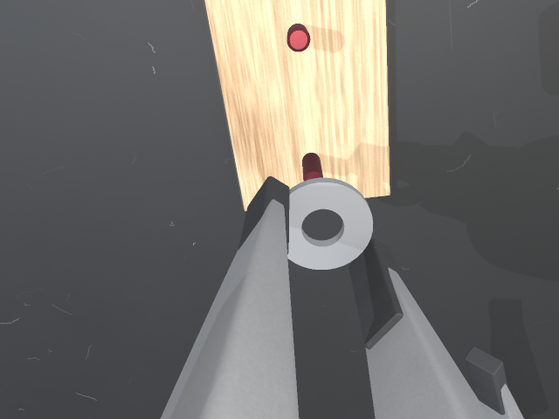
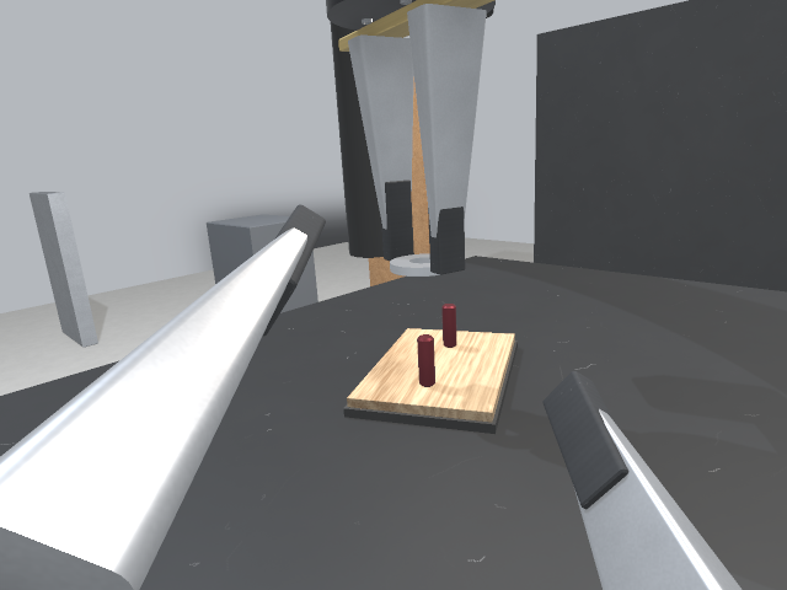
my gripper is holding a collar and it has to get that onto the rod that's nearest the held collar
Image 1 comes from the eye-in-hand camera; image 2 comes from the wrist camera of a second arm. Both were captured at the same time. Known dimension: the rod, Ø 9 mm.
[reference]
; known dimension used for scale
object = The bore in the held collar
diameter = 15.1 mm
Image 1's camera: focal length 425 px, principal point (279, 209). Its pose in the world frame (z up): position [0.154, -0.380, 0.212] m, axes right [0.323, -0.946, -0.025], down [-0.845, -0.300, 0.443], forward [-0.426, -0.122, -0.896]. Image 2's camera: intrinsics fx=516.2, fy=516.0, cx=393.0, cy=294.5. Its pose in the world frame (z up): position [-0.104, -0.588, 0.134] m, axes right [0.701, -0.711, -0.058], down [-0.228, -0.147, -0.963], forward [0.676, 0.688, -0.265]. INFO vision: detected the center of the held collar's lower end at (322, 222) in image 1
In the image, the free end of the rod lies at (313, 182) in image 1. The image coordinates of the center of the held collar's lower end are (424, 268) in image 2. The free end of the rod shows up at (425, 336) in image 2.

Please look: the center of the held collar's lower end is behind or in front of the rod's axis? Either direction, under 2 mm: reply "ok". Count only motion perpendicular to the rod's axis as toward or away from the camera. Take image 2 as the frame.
ok
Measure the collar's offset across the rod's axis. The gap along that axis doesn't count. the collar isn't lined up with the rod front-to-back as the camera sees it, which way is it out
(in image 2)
forward, toward the camera
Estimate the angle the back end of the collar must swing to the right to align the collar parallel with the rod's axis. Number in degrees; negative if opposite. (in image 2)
0
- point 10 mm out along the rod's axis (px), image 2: (424, 318)
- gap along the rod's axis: 37.2 mm
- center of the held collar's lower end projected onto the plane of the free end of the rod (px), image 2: (427, 336)
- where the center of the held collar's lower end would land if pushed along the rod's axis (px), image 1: (316, 182)
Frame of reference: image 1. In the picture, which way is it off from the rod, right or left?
right
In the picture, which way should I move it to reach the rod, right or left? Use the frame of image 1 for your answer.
left
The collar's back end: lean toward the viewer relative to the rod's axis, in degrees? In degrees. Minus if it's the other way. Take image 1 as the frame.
0
